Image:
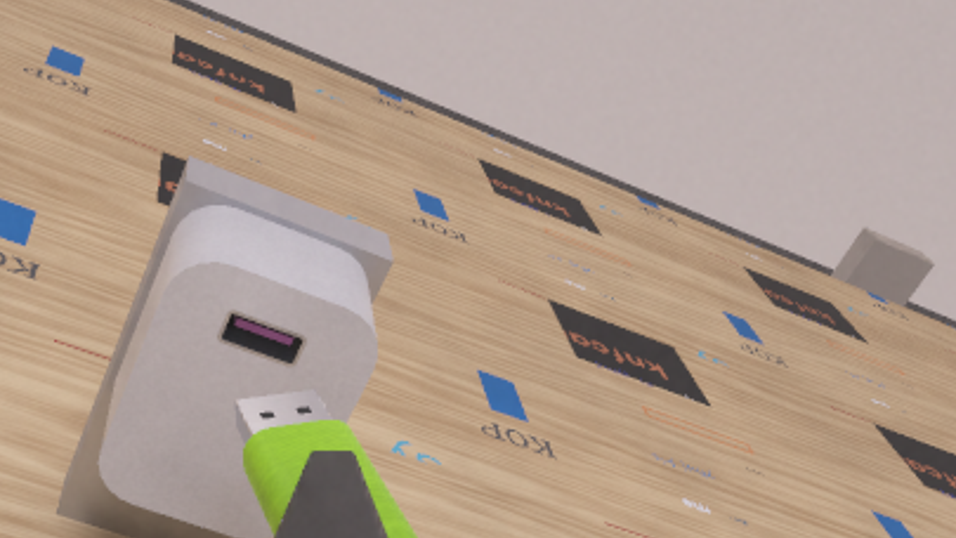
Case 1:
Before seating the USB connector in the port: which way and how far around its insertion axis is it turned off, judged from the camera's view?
counterclockwise 23°

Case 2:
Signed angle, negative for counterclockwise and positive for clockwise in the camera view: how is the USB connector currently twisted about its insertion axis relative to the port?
-23°

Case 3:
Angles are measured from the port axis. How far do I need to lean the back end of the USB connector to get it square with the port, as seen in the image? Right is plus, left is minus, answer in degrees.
-14°

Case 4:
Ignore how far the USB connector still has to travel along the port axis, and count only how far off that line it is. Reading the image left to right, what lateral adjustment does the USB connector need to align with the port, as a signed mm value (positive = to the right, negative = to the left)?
-2 mm
